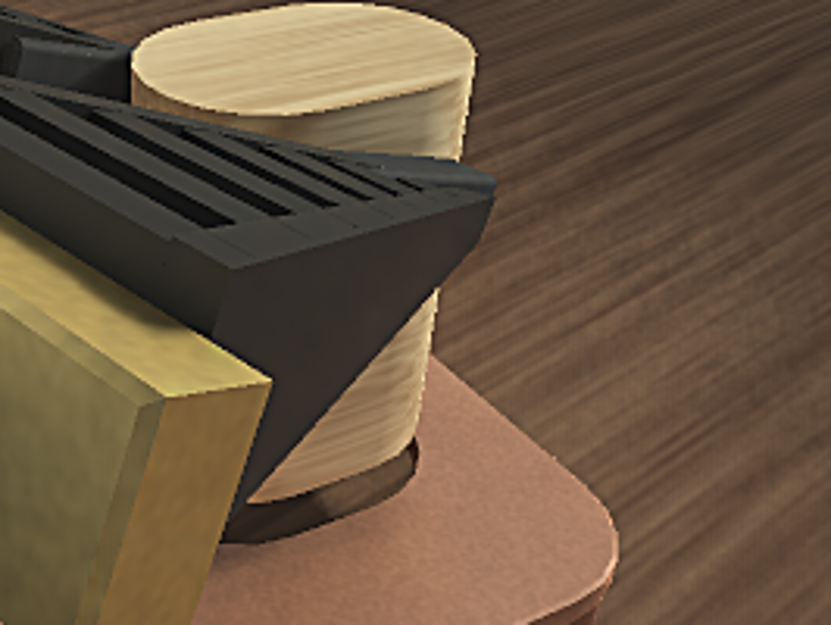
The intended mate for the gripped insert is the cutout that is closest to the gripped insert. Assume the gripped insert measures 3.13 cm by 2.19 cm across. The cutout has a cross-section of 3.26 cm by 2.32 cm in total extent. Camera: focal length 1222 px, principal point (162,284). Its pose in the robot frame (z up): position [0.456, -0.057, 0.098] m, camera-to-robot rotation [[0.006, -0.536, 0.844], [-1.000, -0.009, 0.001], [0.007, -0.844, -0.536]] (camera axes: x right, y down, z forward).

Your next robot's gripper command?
It's lined up and straight, so guide it straight in.
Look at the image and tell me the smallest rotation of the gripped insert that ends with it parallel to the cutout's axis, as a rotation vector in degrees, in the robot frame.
[0, 0, 0]
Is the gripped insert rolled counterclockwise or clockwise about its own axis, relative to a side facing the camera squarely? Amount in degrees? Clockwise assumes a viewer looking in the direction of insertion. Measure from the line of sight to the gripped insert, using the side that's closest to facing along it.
34.2° counterclockwise
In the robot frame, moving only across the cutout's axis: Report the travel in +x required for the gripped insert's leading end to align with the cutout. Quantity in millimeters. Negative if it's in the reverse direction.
0
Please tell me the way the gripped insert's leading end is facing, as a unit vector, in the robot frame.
[0.00, 0.01, -1.00]
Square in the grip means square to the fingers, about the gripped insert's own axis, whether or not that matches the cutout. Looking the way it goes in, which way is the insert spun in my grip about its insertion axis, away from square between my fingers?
Clockwise
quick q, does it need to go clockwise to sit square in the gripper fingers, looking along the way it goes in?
no
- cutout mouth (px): (273,453)
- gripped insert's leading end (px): (275,418)
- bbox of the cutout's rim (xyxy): [127, 377, 417, 544]
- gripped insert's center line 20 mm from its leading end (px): (288,256)
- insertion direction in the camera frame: [-0.01, 0.84, 0.54]
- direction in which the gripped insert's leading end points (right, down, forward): [-0.01, 0.84, 0.54]
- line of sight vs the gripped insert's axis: 51.6°
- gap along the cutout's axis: 5 mm
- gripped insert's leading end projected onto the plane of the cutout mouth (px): (273,453)
